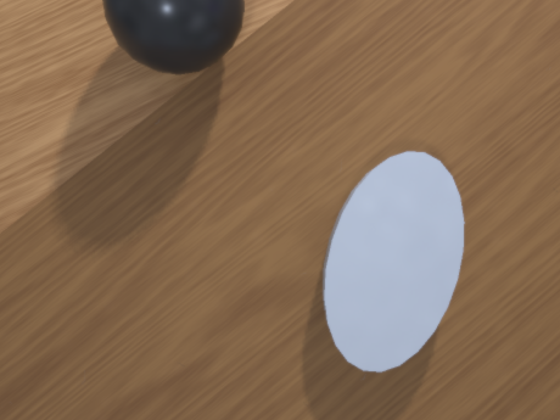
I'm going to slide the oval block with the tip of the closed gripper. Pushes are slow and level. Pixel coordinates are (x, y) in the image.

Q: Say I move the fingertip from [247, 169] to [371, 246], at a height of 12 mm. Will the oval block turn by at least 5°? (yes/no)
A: no
